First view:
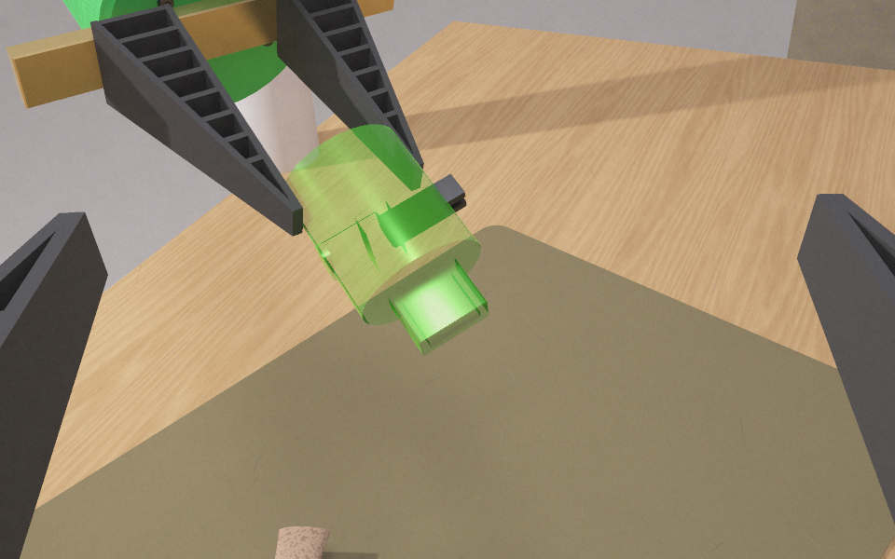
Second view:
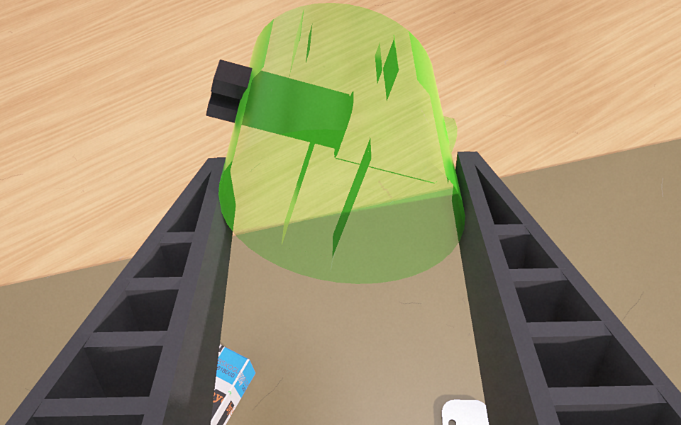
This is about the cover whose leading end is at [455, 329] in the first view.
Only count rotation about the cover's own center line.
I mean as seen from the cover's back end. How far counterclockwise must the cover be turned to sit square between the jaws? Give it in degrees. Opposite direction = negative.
17.9

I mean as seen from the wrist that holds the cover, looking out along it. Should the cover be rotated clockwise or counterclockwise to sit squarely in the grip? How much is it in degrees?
counterclockwise, 17.9°

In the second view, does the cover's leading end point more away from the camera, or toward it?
away
